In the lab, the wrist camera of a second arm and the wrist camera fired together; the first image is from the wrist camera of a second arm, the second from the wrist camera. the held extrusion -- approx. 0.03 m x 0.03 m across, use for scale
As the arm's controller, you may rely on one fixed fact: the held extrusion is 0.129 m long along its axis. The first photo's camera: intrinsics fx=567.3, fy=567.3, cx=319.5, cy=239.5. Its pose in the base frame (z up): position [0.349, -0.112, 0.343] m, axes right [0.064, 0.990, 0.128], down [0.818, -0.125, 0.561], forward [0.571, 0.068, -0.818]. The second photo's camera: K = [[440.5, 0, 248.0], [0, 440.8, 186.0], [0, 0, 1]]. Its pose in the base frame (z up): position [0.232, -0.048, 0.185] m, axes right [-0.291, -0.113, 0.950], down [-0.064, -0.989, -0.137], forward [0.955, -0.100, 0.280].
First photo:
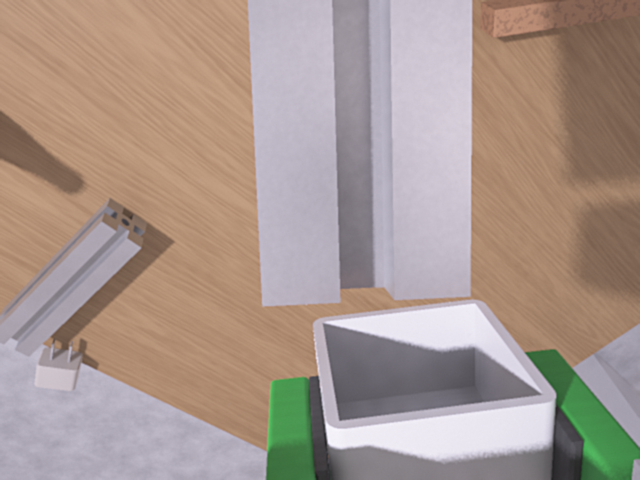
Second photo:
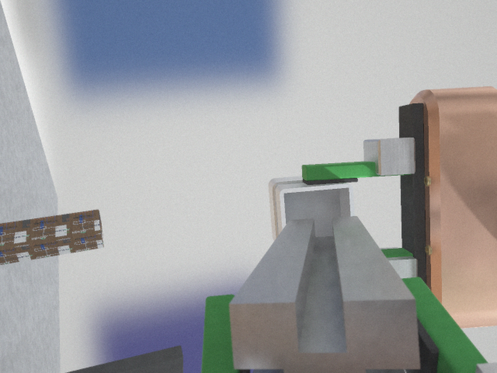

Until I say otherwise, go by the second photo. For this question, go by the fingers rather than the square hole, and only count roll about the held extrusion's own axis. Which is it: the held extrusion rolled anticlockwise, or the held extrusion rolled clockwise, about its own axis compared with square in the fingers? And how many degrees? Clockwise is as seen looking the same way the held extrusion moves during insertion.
0 deg

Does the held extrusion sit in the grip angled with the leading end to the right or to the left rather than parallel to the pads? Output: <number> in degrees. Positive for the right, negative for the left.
+12

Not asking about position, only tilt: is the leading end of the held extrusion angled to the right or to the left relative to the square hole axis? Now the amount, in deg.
right, 12 deg

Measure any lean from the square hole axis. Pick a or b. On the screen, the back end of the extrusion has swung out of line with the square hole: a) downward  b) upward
b

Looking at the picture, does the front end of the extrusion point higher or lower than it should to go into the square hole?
lower

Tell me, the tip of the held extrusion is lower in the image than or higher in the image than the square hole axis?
lower

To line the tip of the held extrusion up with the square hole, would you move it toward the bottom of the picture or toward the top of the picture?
up
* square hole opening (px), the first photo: (417, 353)
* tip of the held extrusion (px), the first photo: (354, 279)
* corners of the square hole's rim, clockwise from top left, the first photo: (322, 322), (475, 303), (543, 394), (339, 421)
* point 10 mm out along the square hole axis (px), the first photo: (415, 303)
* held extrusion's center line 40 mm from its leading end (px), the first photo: (348, 33)
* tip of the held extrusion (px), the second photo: (325, 251)
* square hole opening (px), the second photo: (318, 222)
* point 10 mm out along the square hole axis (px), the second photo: (322, 226)
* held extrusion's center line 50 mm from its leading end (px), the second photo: (325, 277)
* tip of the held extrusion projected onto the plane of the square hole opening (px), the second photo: (318, 243)
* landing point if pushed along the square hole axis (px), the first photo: (360, 358)

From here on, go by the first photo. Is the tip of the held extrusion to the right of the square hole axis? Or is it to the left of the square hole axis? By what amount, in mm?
left, 10.1 mm

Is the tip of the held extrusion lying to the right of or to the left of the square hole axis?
left
